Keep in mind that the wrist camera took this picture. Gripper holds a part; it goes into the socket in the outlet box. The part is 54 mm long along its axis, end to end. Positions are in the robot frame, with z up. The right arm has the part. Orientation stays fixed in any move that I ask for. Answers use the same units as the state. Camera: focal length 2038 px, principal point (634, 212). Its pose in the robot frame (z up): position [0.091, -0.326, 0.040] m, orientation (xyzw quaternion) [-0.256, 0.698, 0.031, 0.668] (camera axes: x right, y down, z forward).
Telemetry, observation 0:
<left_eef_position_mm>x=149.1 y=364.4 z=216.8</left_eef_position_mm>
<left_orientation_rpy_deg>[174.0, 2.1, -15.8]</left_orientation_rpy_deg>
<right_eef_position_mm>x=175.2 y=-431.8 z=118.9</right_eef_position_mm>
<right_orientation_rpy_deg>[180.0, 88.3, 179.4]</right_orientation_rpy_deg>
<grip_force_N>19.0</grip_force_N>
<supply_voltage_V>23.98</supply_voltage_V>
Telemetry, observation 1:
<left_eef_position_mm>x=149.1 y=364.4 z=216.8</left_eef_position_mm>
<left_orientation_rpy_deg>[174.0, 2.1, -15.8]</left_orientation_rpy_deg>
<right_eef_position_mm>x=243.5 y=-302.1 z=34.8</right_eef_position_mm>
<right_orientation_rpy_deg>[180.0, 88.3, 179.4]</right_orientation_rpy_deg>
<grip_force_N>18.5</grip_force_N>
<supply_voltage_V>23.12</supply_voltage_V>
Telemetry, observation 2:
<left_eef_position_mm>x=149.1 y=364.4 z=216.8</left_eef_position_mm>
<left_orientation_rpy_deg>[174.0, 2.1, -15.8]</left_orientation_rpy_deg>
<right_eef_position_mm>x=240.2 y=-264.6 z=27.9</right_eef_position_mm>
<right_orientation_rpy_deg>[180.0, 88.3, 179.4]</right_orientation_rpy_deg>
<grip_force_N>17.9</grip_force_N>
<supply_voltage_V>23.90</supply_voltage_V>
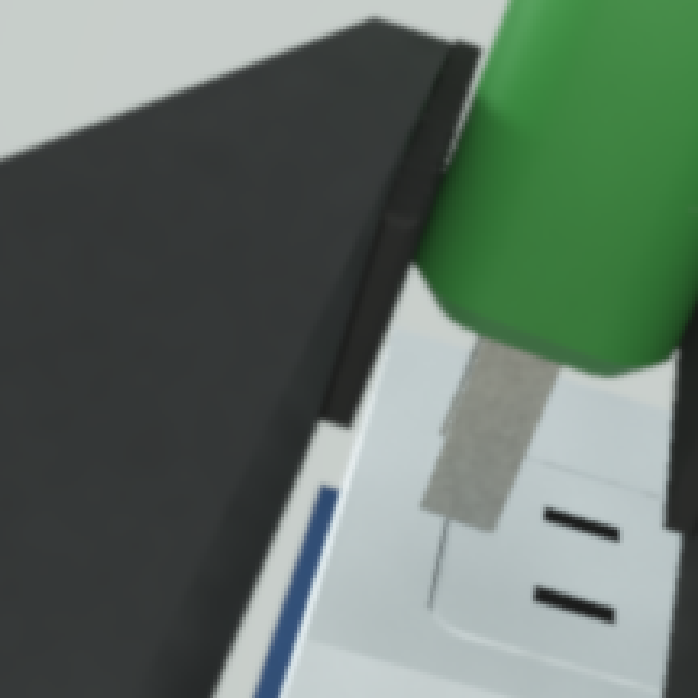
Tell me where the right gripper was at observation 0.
x=175.2 y=-431.8 z=118.9

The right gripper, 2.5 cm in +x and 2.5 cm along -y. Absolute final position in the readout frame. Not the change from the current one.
x=265.2 y=-289.6 z=27.9

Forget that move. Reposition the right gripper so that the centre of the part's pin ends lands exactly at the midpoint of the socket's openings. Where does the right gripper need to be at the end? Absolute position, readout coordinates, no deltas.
x=247.6 y=-255.4 z=15.5
